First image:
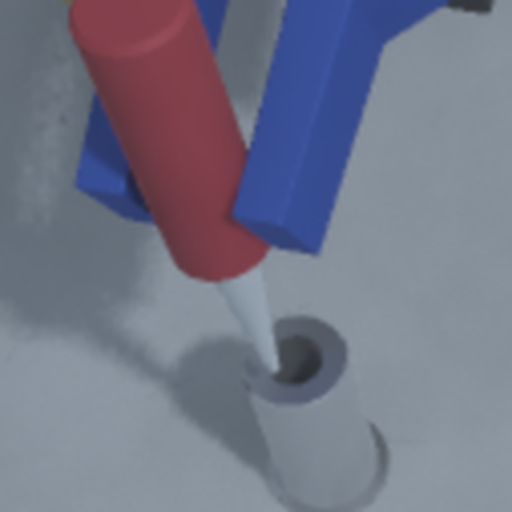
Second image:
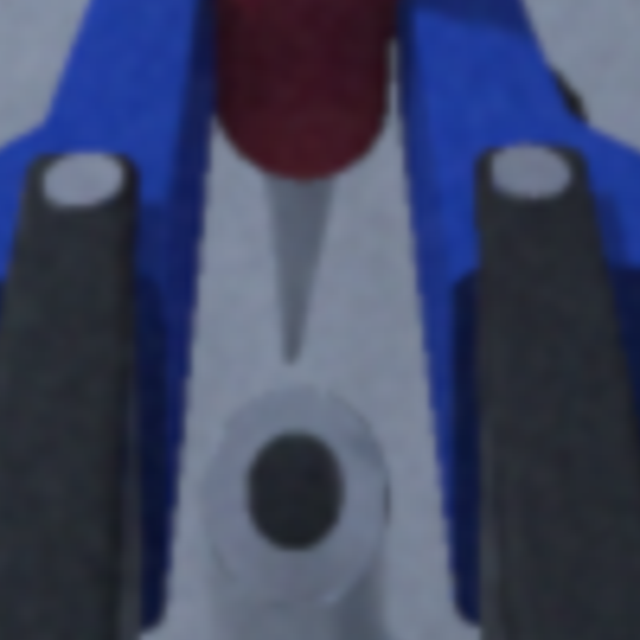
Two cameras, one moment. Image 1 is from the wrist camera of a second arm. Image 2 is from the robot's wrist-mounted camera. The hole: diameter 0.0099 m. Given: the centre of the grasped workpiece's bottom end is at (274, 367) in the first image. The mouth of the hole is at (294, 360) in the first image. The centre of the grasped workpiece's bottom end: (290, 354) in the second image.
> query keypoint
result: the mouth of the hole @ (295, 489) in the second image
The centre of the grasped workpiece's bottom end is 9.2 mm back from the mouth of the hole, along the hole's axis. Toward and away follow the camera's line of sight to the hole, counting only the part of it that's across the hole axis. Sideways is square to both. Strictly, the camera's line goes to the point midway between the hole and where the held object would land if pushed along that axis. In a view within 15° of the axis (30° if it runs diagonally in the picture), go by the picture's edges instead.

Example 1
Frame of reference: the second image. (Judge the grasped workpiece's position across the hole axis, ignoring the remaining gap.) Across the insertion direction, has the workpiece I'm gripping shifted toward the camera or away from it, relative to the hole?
It has shifted away from the camera.
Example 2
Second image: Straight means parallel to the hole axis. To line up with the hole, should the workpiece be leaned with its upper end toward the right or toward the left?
Its upper end should be leaned toward the left.
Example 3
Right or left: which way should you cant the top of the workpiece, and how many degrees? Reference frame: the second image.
Left, 2.1 degrees
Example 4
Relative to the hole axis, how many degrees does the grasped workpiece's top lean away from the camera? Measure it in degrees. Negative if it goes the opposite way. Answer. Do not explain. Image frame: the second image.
-0.5
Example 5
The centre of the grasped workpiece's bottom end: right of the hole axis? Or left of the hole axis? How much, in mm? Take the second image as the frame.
0 mm
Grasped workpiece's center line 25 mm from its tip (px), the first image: (240, 284)
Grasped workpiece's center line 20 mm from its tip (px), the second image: (296, 223)
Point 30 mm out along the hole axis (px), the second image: (292, 291)
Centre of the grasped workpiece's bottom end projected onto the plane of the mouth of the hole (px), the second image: (291, 410)
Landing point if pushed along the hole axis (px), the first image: (283, 394)
